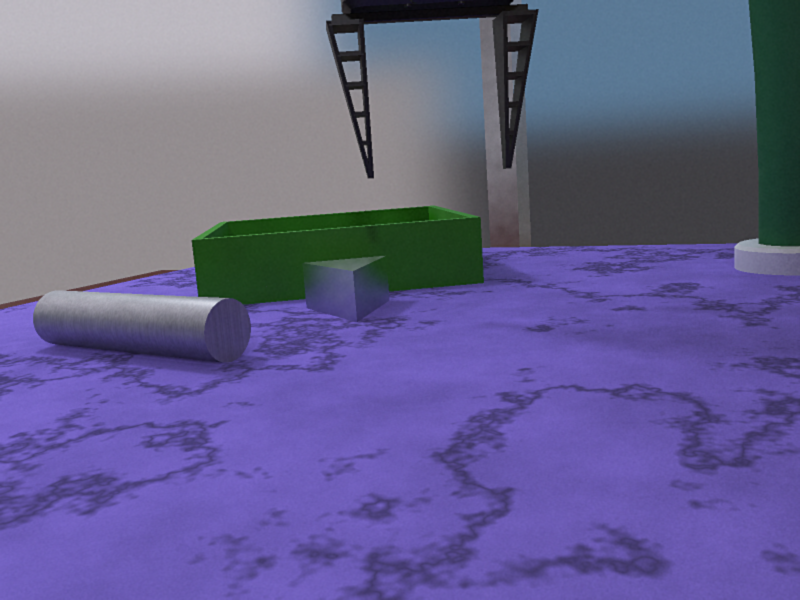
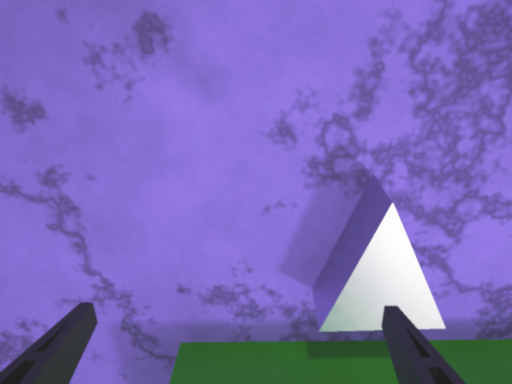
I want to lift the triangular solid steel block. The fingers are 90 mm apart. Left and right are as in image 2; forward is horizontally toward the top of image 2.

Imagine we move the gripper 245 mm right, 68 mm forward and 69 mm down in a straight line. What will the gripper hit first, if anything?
The steel rod
